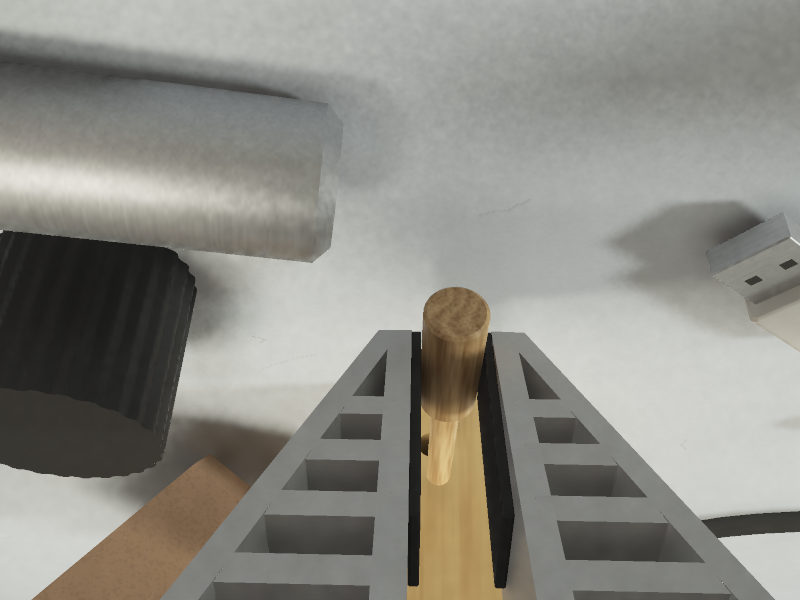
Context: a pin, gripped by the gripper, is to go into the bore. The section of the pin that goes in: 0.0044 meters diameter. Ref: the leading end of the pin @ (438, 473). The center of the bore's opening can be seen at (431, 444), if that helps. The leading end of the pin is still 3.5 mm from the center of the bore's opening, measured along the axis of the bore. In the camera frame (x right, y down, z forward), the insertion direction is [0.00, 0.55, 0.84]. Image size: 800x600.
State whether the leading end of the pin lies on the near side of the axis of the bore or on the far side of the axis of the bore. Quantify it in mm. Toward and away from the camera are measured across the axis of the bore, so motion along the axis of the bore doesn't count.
Near side, 7 mm
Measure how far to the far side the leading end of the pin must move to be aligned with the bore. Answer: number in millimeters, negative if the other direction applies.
7
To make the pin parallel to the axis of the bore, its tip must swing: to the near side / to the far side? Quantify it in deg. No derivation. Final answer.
Far side, 2.0°
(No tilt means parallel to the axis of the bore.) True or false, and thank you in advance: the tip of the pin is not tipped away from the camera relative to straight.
True
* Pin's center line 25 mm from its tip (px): (445, 410)
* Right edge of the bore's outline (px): (443, 445)
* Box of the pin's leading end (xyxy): [426, 462, 450, 485]
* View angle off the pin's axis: 22.8°
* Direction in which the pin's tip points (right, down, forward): [-0.01, 0.58, 0.82]
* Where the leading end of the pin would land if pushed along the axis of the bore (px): (437, 480)
